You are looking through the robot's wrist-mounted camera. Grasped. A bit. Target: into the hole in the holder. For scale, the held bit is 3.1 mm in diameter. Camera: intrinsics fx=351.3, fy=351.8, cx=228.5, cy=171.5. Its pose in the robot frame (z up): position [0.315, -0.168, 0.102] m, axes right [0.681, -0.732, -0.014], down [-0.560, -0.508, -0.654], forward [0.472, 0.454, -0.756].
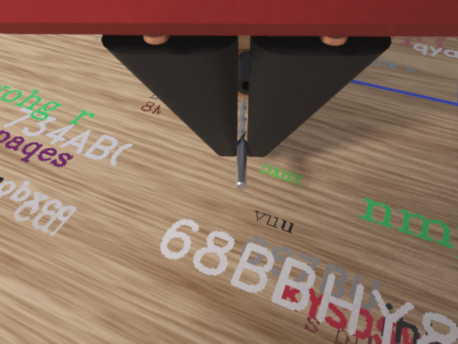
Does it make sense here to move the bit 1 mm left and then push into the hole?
Not yet. That move goes the wrong way. Tilt the bit's tail end 9° farther from the camera, pivoting on its leading end. Move the bit 1 mm right. Then guide it straight in.
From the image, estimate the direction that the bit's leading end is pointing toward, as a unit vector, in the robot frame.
[0.75, 0.64, -0.16]
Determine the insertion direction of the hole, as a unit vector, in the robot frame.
[0.76, 0.65, 0.00]
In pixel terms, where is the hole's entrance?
[247, 86]
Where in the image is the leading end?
[243, 101]
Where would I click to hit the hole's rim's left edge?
[241, 86]
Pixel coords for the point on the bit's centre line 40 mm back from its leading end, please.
[241, 169]
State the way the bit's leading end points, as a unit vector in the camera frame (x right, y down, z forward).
[0.05, -0.64, 0.76]
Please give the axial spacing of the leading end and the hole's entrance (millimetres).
10 mm
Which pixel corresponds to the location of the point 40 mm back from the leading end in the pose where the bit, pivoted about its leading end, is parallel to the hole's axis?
[242, 184]
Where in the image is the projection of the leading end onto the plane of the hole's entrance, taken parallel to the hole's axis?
[243, 86]
